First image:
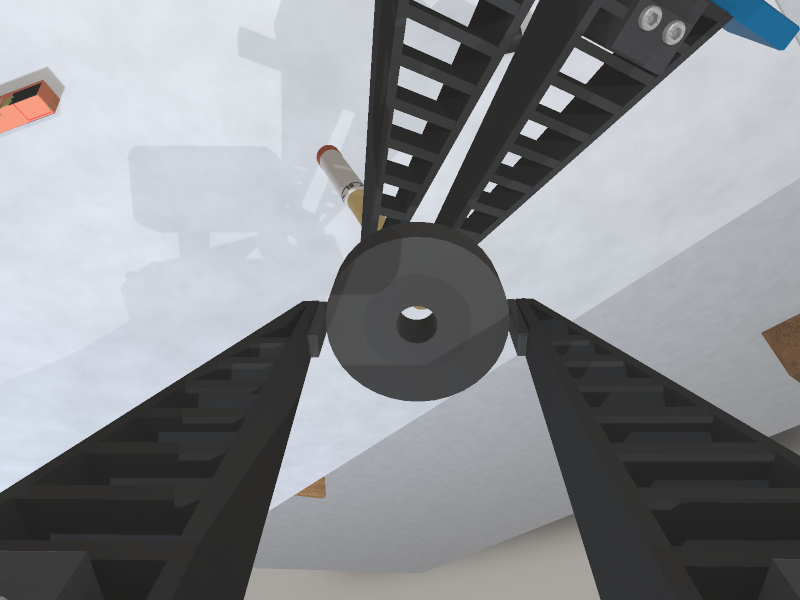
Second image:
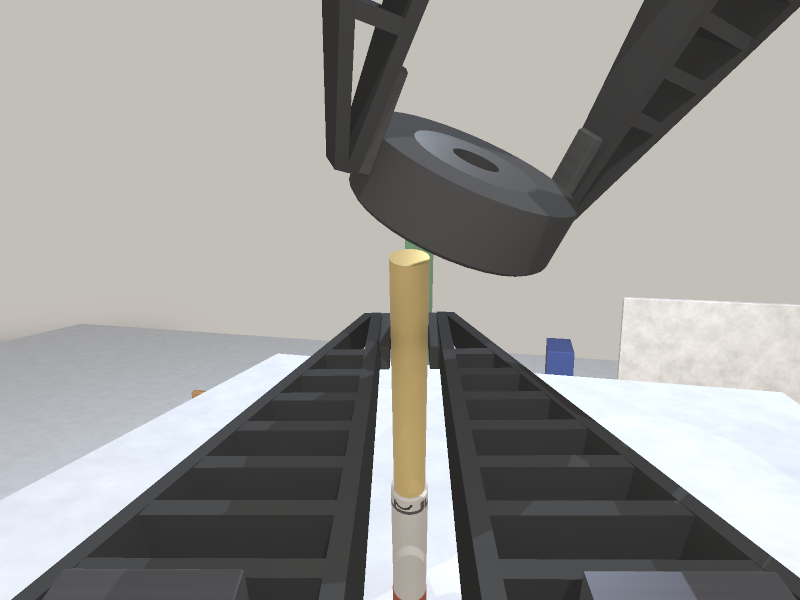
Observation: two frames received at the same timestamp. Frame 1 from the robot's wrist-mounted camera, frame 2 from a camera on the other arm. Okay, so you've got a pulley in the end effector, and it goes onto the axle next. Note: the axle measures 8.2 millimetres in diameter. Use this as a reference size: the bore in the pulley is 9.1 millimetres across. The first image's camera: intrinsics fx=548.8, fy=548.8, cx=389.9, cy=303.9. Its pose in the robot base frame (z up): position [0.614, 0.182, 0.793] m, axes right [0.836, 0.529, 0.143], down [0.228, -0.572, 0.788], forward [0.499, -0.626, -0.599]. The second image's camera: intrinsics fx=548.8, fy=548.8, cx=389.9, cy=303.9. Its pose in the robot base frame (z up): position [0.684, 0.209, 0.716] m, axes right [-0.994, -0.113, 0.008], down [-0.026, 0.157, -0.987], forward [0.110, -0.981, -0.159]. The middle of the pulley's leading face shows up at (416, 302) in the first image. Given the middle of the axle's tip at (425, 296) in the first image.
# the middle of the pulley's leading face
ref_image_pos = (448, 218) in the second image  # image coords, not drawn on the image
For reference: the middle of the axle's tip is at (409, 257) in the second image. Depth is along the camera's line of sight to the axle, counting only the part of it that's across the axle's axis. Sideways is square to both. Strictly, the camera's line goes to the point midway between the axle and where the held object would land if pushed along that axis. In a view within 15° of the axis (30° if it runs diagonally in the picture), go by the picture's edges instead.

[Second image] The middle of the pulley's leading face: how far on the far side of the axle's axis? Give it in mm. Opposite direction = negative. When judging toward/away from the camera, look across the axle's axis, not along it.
-2.1
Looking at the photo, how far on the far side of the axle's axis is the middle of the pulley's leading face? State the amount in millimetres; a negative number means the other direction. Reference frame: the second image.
-2.1
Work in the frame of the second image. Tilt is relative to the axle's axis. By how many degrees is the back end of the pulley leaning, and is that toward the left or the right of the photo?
22°, toward the right.
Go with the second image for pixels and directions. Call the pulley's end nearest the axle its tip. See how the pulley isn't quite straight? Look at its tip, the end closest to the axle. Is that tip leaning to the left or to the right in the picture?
Left
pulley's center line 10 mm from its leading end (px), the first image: (416, 321)
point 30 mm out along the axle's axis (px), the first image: (474, 368)
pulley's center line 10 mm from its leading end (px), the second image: (471, 169)
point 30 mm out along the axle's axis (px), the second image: (408, 100)
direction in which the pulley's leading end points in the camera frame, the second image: [-0.36, 0.80, 0.49]
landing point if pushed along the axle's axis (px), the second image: (446, 262)
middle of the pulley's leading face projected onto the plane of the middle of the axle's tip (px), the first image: (403, 283)
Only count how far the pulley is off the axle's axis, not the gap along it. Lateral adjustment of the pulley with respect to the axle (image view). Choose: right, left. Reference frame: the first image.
Right
